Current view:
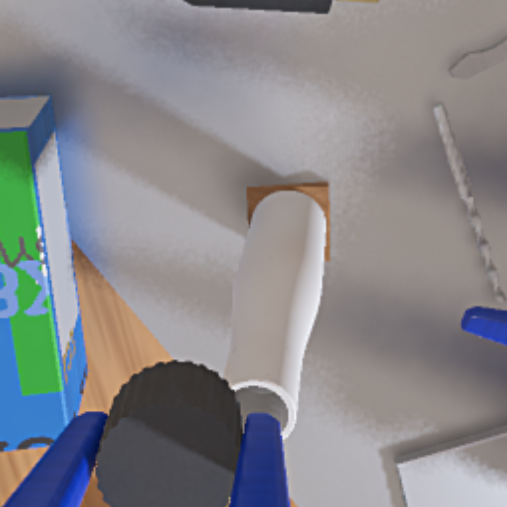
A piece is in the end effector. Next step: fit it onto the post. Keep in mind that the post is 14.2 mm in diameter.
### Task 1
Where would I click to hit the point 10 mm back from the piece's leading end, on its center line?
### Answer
[170, 461]
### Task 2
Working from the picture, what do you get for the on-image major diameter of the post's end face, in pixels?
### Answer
81 px
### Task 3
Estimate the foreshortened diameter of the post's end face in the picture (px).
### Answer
68 px
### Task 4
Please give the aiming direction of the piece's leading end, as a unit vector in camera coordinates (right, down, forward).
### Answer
[-0.10, -0.18, 0.98]
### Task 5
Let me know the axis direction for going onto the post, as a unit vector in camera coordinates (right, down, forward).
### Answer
[0.04, -0.29, 0.96]
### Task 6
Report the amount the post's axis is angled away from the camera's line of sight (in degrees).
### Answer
38°
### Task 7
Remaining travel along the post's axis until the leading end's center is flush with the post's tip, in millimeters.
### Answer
16 mm
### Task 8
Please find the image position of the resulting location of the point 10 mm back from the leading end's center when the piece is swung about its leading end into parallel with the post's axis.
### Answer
[160, 468]
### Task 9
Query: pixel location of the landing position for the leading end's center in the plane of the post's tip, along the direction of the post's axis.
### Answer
[196, 357]
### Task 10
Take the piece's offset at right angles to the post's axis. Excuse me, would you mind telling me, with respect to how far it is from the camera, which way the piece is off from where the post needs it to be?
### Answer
Too near the camera
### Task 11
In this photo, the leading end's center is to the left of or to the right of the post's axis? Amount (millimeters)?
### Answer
left, 12 mm
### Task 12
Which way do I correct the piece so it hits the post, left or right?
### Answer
right
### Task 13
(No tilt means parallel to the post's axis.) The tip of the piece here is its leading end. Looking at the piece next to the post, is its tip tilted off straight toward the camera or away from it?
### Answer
Its tip is tilted off away from the camera.
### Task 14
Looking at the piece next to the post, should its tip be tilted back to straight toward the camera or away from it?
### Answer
Its tip should be tilted back toward the camera.
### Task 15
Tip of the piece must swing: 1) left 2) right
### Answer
2
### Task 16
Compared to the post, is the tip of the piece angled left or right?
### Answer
Left.
